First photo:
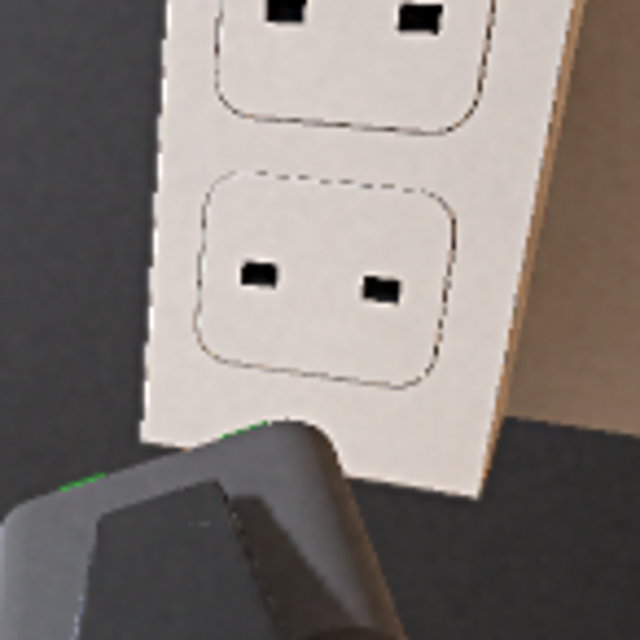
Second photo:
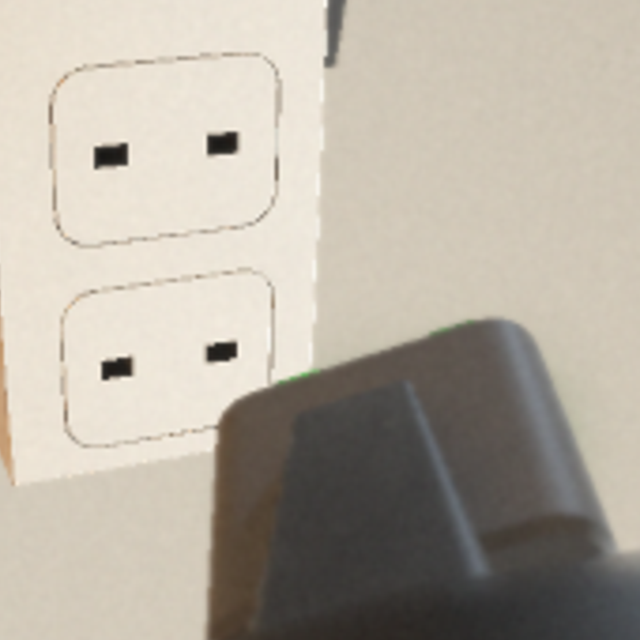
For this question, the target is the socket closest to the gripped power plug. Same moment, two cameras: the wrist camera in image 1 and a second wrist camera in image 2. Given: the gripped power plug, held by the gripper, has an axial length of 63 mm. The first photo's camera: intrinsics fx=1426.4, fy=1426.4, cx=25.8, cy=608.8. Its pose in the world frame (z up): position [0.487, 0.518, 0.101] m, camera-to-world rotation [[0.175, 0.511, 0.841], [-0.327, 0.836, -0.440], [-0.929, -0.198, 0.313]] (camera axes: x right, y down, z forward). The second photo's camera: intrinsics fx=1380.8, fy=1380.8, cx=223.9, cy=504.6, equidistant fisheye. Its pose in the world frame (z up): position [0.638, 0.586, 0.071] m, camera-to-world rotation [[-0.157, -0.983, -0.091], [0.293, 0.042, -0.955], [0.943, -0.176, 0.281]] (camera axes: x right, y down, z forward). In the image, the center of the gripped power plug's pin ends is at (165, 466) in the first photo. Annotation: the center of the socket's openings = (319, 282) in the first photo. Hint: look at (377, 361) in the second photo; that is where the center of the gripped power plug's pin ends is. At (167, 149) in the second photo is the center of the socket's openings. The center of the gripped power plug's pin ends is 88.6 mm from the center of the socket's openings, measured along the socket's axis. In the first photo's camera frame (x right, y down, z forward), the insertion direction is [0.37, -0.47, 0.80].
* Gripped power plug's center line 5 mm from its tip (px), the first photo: (168, 484)
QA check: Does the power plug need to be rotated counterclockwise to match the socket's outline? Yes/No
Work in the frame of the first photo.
No
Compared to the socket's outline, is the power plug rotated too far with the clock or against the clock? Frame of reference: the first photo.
against
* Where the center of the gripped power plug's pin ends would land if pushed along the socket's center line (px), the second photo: (177, 153)
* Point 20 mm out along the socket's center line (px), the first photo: (295, 315)
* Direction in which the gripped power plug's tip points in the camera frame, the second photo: [0.02, -0.53, 0.85]
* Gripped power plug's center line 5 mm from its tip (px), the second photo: (379, 378)
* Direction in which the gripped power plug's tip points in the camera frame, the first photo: [0.02, -0.53, 0.85]
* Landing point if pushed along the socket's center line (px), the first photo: (309, 274)
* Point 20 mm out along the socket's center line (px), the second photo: (201, 184)
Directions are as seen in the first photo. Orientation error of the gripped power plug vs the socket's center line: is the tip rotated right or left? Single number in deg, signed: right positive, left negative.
-21
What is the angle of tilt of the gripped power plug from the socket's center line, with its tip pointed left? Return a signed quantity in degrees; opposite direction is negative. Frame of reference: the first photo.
+21
